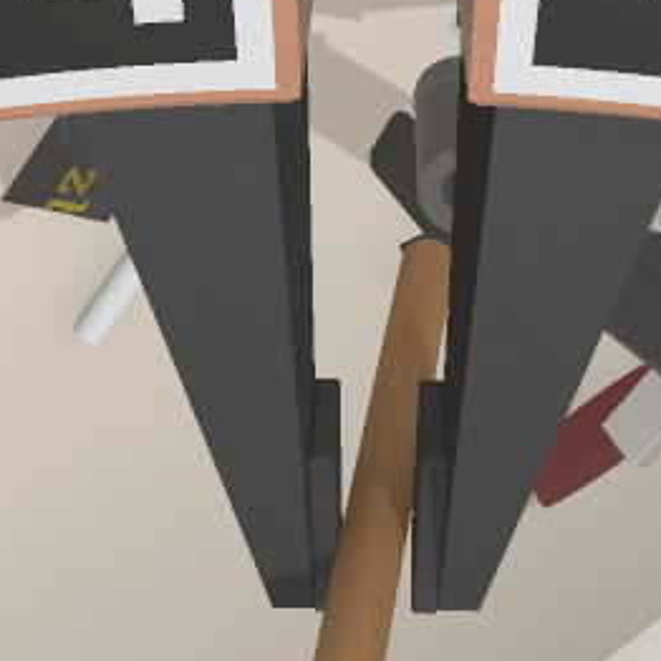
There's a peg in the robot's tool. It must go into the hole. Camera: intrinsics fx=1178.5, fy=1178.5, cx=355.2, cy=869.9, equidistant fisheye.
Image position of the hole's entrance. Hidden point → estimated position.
[472, 192]
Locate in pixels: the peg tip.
[428, 259]
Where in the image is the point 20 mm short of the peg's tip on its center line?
[401, 393]
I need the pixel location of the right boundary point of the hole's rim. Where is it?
[503, 191]
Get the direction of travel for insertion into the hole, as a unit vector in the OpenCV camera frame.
[0.02, -0.90, 0.44]
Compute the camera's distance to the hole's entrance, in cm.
12.4 cm
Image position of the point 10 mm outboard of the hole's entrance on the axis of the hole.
[477, 244]
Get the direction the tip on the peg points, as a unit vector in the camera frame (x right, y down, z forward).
[0.16, -0.91, 0.38]
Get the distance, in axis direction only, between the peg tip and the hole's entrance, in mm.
6
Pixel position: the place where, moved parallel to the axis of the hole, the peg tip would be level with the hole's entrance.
[427, 228]
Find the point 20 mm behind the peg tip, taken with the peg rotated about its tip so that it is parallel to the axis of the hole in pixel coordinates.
[433, 385]
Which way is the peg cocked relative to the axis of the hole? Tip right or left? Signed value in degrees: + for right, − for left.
8
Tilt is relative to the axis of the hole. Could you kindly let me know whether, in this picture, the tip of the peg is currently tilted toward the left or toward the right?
The tip is tilted toward the right.
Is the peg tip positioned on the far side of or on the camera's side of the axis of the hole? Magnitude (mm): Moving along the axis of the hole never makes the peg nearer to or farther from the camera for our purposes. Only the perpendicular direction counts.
4 mm to the far side
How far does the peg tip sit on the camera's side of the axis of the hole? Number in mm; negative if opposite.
-4
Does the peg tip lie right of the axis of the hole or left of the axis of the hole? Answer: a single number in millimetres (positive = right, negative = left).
-5
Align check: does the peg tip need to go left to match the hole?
No
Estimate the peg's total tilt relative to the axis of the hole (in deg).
9
